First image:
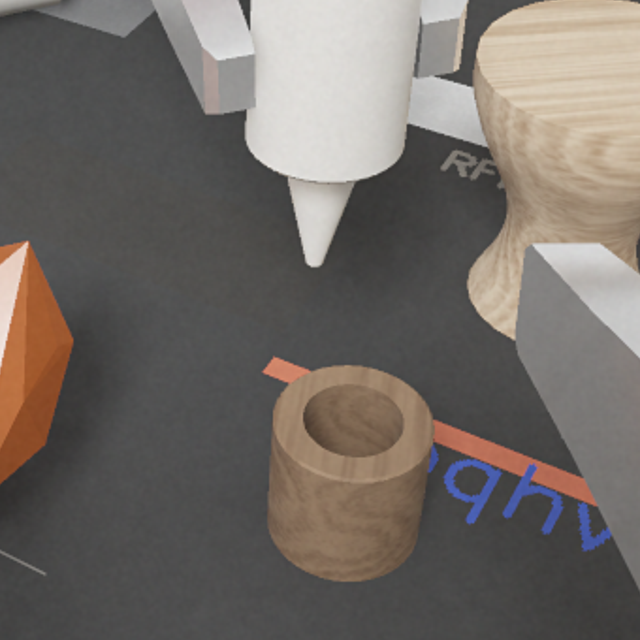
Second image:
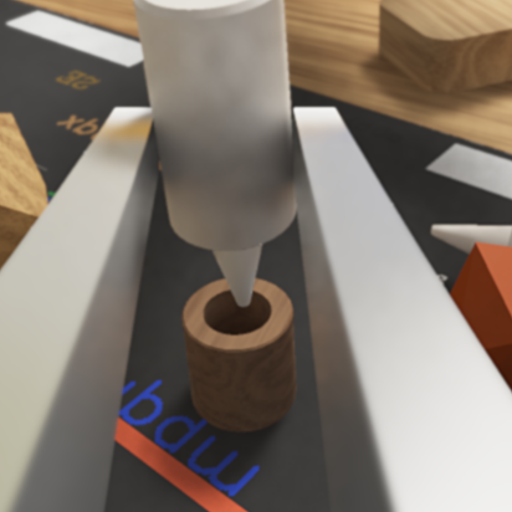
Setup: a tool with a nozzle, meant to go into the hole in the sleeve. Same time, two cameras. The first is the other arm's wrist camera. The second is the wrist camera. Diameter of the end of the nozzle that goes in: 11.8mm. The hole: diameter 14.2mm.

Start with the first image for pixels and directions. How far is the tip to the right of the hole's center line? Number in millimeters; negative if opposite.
-7.4

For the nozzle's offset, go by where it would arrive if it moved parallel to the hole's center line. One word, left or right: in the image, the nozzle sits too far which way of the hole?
left

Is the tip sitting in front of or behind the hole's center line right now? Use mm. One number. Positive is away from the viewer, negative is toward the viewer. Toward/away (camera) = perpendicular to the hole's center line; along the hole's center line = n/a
14.7

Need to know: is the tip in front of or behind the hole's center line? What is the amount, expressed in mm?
14.7 mm behind

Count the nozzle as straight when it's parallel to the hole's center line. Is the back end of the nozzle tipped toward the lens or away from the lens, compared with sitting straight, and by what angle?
Away from the lens, 3°

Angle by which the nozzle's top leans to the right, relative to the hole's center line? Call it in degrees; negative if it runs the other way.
0

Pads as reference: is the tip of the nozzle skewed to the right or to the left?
left

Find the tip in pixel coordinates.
(314, 261)

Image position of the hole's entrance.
(353, 419)

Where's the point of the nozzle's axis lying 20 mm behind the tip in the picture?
(324, 143)

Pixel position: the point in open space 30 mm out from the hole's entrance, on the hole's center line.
(370, 258)

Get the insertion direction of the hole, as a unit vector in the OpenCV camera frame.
[0.04, 0.75, 0.66]

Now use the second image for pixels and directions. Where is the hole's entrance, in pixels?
(237, 311)

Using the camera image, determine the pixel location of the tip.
(243, 302)

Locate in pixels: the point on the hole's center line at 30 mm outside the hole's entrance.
(226, 188)

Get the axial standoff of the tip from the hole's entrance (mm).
16.3

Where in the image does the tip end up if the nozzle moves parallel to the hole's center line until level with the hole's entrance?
(248, 369)

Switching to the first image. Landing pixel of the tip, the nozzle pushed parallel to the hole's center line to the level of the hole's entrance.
(308, 343)

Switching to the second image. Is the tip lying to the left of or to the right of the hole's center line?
right

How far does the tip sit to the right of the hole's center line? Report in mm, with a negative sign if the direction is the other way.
1.3
